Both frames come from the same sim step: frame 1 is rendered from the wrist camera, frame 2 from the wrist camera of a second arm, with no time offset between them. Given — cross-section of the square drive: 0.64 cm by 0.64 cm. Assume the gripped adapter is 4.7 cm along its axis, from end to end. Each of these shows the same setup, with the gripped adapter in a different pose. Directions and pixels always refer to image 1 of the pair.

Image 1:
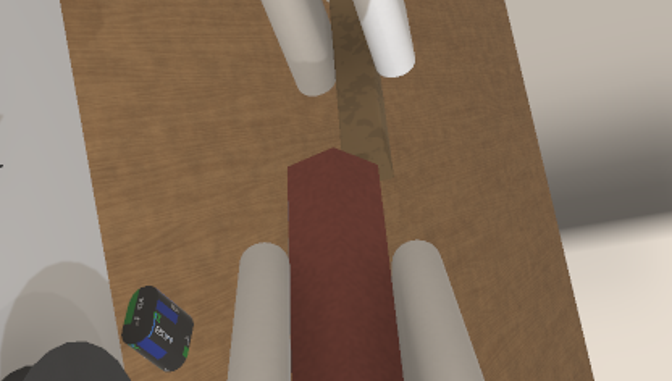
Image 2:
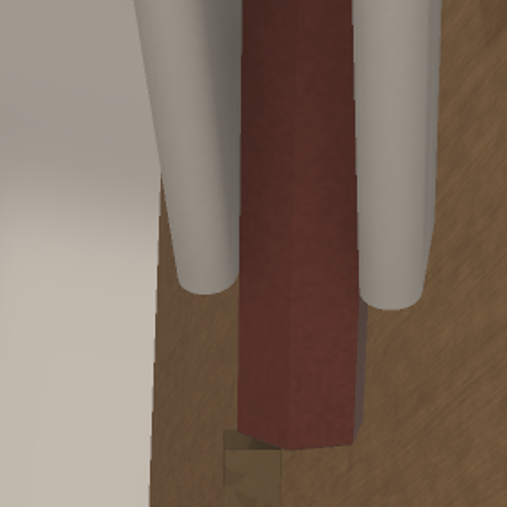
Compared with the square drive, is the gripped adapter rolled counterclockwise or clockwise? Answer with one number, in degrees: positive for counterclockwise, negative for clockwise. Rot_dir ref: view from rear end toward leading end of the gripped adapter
-16
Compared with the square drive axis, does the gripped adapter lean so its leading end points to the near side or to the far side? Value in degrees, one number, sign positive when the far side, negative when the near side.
0
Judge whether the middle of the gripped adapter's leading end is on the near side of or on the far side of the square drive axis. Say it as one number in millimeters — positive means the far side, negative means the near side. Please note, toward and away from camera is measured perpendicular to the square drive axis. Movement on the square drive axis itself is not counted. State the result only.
0.9
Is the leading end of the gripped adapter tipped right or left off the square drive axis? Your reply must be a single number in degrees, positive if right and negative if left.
0
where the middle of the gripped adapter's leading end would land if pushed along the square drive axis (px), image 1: (331, 175)
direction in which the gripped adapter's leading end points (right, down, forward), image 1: [-0.05, -0.60, 0.80]

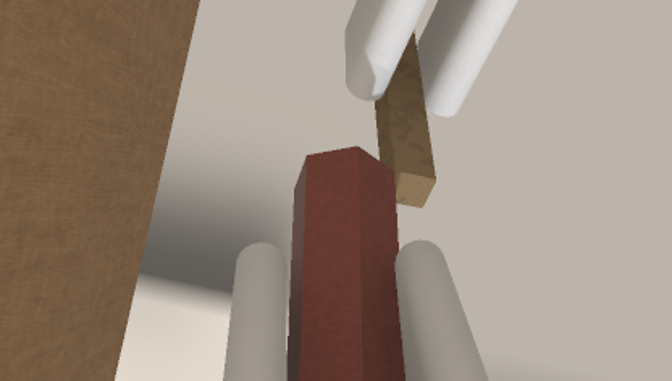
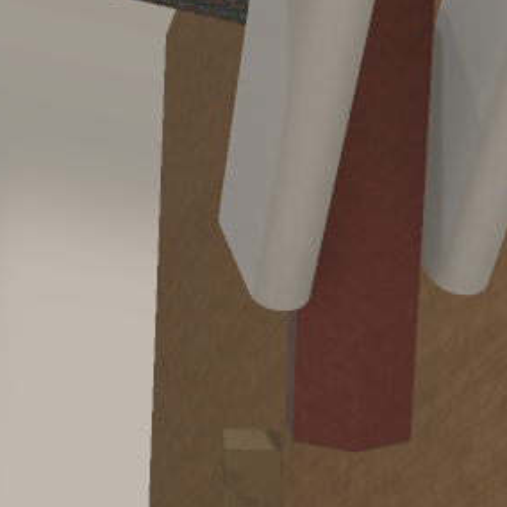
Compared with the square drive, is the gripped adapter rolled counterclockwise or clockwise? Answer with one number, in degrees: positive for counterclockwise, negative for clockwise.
2
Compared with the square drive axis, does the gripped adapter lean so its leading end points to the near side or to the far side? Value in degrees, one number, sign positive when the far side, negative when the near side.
-3
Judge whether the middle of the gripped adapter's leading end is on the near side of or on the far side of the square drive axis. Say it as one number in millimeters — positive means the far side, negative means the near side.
-4.7
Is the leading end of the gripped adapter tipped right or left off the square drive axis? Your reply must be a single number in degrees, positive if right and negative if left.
2
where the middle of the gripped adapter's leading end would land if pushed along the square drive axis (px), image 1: (343, 172)
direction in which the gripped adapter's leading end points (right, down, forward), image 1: [0.01, -0.64, 0.77]

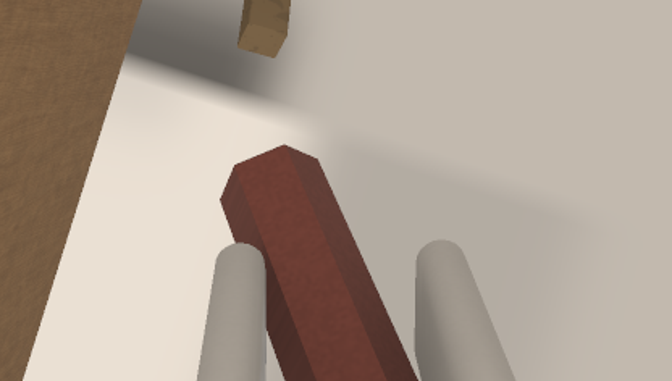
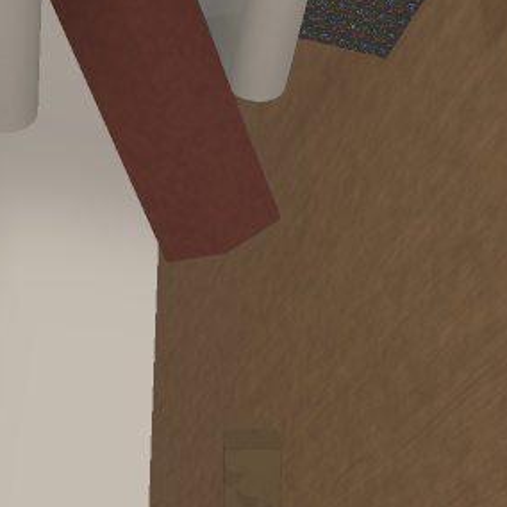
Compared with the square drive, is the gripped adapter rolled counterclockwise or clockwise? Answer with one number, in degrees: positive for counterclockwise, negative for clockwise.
0
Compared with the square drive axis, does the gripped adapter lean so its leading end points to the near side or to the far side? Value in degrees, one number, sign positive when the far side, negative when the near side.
4
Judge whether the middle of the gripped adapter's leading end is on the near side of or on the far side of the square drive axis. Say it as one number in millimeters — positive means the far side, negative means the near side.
1.4
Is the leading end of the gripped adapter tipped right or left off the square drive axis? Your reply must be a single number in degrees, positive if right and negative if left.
-24
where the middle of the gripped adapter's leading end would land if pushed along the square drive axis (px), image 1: (282, 49)
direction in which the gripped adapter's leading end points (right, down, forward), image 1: [-0.35, -0.68, 0.65]

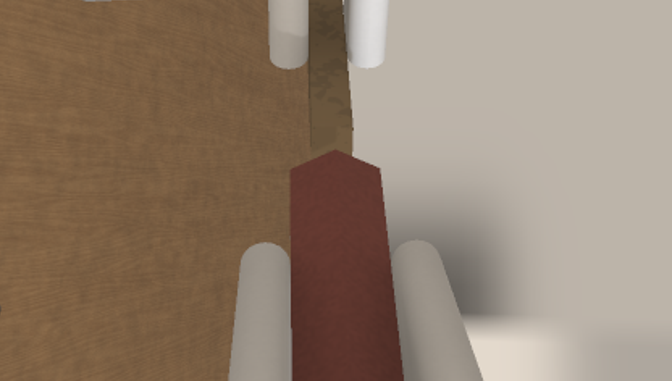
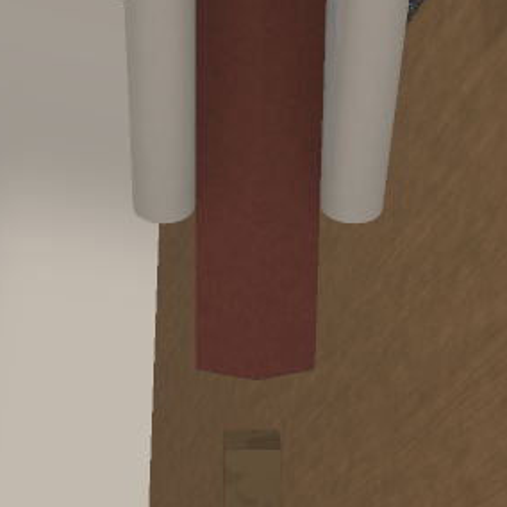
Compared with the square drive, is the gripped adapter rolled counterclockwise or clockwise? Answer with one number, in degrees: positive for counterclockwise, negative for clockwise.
0
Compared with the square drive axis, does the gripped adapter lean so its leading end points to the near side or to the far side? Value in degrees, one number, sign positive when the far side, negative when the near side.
0
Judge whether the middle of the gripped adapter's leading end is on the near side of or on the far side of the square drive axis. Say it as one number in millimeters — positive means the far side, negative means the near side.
0.0
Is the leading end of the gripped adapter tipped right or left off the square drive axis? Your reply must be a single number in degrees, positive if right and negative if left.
0
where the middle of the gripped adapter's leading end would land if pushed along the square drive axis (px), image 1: (331, 142)
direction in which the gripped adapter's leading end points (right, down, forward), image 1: [-0.04, -0.57, 0.82]
